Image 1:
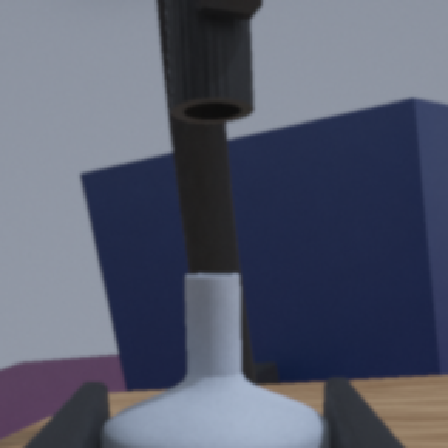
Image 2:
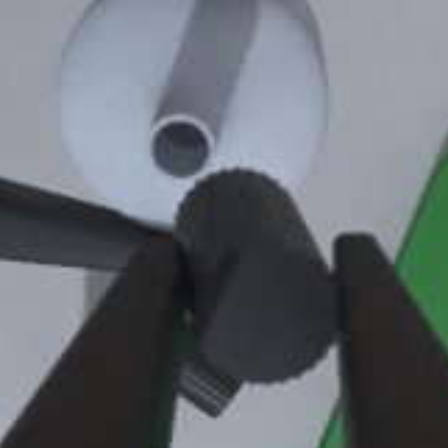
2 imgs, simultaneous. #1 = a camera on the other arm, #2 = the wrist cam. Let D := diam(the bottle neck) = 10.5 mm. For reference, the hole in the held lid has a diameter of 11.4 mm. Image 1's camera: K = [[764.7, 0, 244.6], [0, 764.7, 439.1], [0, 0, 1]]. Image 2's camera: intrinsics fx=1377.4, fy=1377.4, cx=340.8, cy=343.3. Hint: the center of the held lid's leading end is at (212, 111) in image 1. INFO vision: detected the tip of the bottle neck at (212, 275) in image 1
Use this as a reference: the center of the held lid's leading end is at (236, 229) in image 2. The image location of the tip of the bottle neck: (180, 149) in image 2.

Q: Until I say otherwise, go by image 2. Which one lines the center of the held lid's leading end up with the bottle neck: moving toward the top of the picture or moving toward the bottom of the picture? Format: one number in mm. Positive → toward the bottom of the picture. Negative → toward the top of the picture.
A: -2.7

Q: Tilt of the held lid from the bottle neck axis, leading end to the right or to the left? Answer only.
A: Left
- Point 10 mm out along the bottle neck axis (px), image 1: (211, 221)
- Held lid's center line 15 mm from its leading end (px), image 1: (208, 30)
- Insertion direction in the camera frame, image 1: [0.01, 0.97, 0.25]
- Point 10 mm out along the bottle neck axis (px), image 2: (175, 167)
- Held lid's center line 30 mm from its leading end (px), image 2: (266, 312)
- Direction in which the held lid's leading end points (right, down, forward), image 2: [-0.18, -0.37, 0.91]
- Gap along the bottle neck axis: 30.8 mm
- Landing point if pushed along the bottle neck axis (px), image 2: (243, 166)
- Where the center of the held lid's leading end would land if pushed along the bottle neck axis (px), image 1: (216, 273)

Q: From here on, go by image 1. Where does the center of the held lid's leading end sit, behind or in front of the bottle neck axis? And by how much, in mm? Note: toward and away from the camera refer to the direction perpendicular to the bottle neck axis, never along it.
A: Behind, 9.5 mm

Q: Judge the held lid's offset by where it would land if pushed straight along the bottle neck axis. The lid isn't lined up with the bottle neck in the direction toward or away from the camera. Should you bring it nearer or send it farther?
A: Nearer
